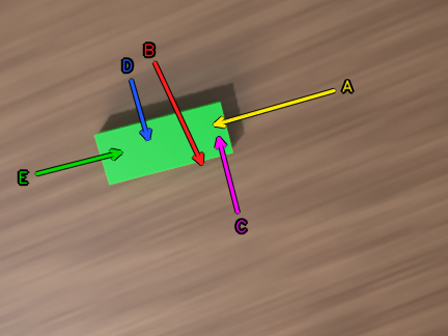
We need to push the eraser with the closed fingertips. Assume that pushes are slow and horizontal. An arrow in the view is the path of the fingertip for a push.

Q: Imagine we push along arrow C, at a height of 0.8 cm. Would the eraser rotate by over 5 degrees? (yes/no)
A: yes
